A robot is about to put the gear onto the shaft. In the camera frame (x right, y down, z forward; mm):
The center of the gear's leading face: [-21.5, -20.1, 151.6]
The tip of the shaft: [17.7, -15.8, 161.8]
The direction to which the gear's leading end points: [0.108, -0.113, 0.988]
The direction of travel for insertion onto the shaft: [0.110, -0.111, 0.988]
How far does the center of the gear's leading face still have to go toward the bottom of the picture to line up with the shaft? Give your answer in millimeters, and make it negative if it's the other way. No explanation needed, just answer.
5.4
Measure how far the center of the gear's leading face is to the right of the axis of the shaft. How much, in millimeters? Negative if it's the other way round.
-38.0
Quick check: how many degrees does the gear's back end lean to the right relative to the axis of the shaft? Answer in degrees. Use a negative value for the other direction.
0
